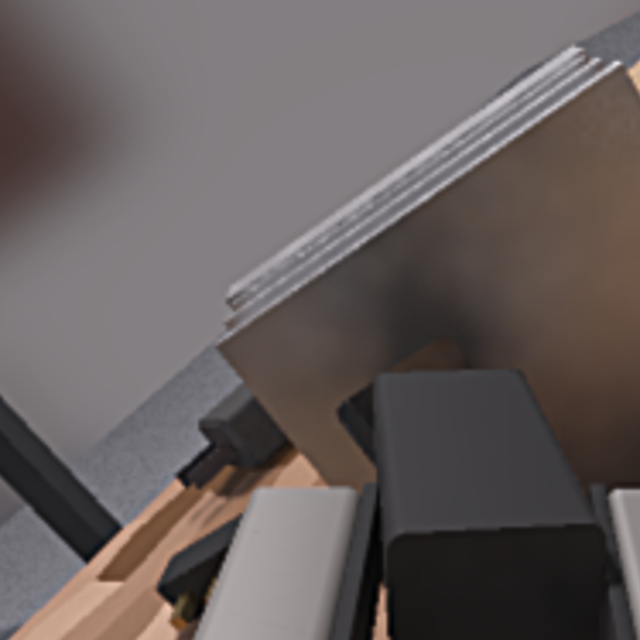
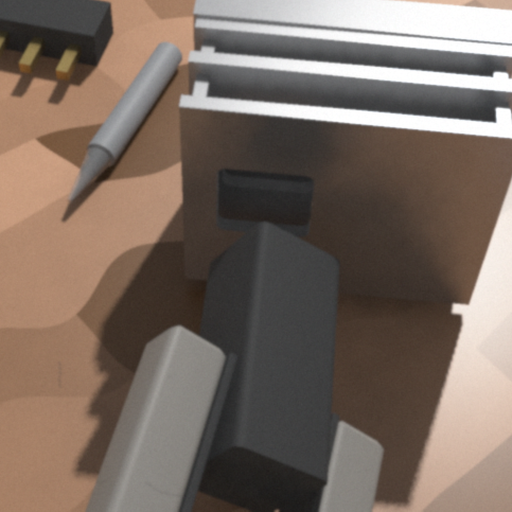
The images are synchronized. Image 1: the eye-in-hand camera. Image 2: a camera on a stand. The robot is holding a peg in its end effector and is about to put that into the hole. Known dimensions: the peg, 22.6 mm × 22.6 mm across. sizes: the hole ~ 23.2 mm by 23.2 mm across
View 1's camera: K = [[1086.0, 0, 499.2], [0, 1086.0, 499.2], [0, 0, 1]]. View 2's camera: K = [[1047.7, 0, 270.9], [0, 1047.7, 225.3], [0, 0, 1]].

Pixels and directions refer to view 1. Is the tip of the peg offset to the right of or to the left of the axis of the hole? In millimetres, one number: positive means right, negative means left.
+2.9

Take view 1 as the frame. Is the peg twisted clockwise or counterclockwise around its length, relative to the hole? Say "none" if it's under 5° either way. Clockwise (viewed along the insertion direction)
clockwise

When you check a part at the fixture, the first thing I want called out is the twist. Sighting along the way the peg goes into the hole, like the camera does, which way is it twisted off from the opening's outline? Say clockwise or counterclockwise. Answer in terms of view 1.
clockwise

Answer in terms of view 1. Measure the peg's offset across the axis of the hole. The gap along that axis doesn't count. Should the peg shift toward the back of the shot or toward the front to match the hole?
Toward the back

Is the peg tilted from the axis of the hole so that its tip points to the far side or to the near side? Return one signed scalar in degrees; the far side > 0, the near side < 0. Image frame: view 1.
0
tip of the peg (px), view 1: (451, 443)
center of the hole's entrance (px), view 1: (428, 425)
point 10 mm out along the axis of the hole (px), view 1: (432, 446)
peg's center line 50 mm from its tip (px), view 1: (492, 605)
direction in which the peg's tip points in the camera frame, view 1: [-0.13, -0.40, 0.91]
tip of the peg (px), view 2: (274, 263)
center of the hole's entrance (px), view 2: (264, 204)
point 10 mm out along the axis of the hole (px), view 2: (260, 236)
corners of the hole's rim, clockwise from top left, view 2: (216, 167), (315, 176), (308, 237), (216, 229)
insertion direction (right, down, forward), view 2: [0.08, -0.77, 0.63]
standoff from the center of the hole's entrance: 19.3 mm
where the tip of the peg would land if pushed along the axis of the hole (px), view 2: (280, 199)
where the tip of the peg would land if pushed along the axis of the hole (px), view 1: (440, 402)
